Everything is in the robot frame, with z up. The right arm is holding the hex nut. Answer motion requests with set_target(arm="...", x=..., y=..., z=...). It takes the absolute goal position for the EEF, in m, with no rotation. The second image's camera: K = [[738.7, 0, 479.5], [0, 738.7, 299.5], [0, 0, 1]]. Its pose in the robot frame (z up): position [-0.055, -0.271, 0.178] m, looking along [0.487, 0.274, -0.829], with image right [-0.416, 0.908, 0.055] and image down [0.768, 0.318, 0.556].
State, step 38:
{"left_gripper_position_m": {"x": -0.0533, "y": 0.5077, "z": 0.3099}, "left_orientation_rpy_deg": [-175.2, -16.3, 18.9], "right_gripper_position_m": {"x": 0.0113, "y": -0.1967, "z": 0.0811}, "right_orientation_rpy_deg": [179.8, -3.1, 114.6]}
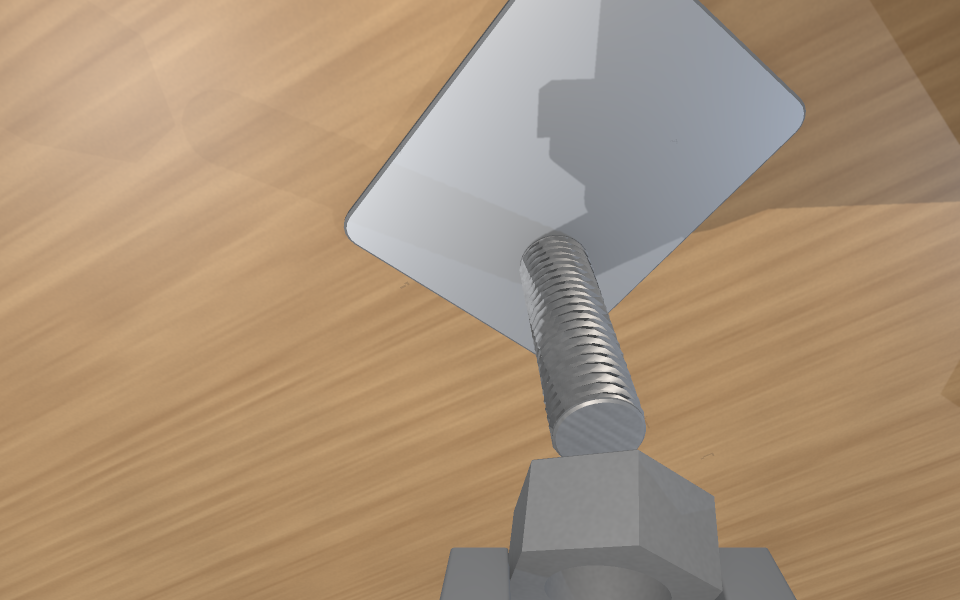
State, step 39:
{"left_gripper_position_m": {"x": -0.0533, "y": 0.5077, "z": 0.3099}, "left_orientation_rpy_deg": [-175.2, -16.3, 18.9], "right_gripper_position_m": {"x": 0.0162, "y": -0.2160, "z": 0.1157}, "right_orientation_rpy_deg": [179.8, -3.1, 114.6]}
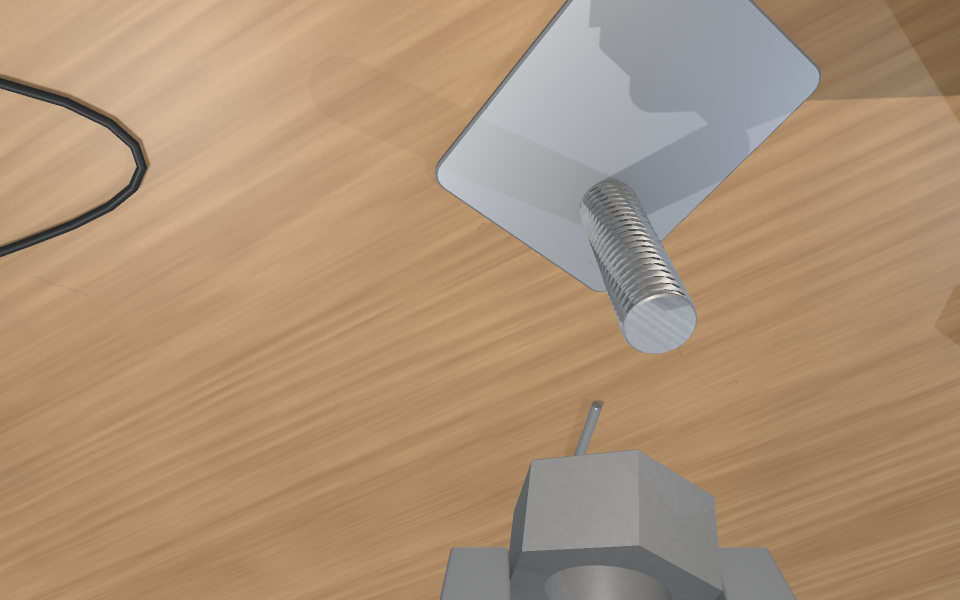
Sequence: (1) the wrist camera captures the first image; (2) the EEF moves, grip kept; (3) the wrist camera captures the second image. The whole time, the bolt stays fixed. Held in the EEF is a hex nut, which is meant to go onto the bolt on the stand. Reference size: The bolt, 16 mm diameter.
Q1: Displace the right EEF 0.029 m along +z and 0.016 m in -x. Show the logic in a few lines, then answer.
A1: Now at {"x": 0.0162, "y": -0.2160, "z": 0.1157}
Move by {"x": -0.0160, "y": 0.0000, "z": 0.0290}
x: 0.0162 - 0.0160 = 0.0002
y: -0.2160 + 0.0000 = -0.2160
z: 0.1157 + 0.0290 = 0.1447
=> set_target(arm="right", x=0.0002, y=-0.2160, z=0.1447)

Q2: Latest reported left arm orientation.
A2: [-175.2, -16.3, 18.9]
